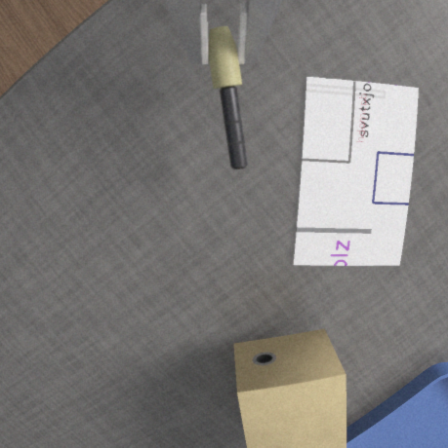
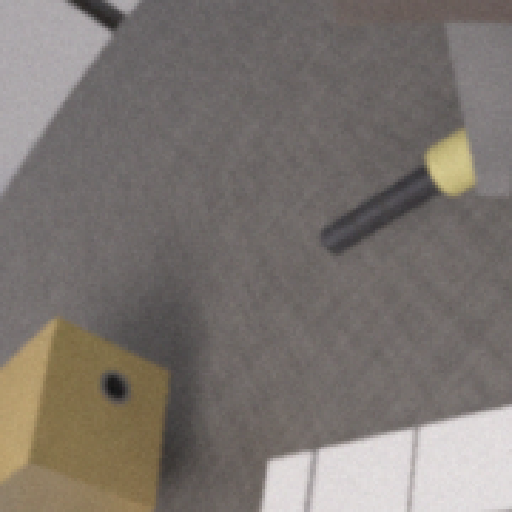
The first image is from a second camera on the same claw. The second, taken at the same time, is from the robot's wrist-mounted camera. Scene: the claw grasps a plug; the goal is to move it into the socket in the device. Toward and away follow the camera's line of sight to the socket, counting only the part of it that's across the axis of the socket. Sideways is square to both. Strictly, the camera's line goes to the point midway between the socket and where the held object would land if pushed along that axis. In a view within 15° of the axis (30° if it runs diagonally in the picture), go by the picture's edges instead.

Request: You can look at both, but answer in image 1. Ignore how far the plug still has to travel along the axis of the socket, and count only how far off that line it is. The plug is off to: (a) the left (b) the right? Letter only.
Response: b
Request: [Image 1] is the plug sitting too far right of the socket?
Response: yes
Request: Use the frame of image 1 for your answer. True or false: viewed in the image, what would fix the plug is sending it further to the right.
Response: False
